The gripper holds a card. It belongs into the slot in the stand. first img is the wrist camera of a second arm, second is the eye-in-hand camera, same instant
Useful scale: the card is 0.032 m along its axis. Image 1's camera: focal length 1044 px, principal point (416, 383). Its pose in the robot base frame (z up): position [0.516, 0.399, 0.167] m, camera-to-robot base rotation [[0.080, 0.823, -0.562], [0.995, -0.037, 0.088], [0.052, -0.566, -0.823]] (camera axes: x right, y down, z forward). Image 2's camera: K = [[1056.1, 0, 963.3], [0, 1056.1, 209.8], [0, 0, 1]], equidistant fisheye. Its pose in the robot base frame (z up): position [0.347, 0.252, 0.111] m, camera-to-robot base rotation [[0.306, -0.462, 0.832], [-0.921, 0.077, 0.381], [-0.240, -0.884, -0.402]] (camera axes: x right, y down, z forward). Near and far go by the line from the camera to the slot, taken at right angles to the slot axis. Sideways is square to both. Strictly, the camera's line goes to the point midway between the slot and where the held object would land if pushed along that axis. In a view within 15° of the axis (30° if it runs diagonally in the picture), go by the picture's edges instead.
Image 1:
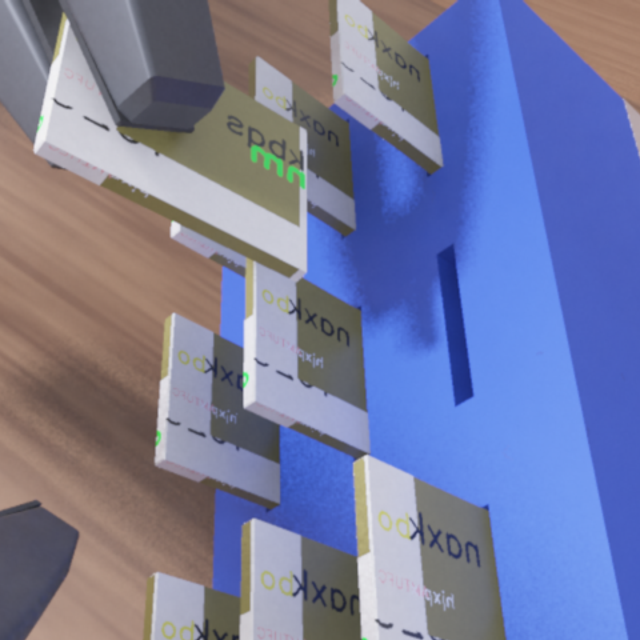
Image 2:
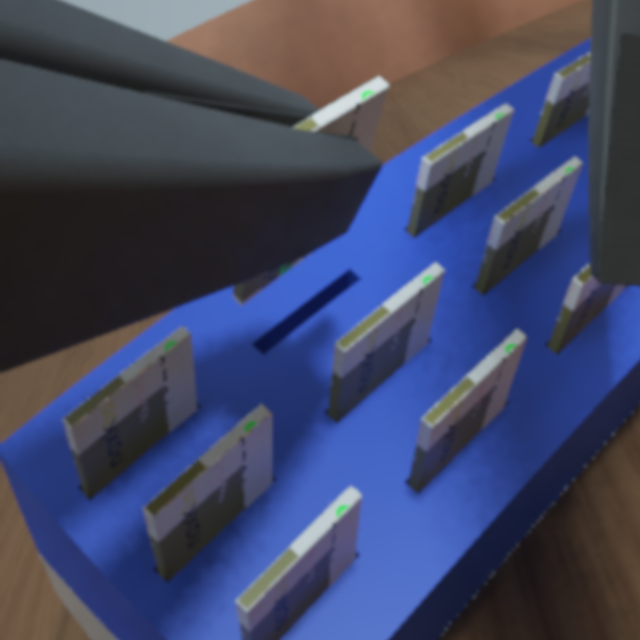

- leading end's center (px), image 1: (302, 203)
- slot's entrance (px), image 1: (454, 321)
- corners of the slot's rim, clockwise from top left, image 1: (436, 254), (453, 243), (474, 396), (454, 407)
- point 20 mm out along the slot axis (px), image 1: (342, 252)
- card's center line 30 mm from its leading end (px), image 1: (72, 77)
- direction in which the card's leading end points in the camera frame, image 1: [0.75, 0.34, 0.57]
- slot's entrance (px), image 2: (307, 310)
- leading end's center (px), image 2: (293, 260)
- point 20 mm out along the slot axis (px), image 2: (315, 233)
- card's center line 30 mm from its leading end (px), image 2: (319, 127)
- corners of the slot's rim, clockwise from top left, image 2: (251, 343), (349, 268), (361, 278), (263, 355)
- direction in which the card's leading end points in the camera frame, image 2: [-0.56, 0.60, 0.57]
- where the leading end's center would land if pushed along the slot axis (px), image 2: (287, 349)
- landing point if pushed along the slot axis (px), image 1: (429, 284)
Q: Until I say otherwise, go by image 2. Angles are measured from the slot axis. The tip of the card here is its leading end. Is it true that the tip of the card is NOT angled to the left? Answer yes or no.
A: no
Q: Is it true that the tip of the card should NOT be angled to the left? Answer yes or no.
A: yes
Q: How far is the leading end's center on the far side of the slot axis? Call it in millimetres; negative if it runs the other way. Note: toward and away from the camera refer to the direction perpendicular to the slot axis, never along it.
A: -8.5
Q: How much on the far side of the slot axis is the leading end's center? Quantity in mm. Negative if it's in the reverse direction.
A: -8.5
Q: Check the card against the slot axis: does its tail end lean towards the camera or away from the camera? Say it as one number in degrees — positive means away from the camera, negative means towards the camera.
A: -5
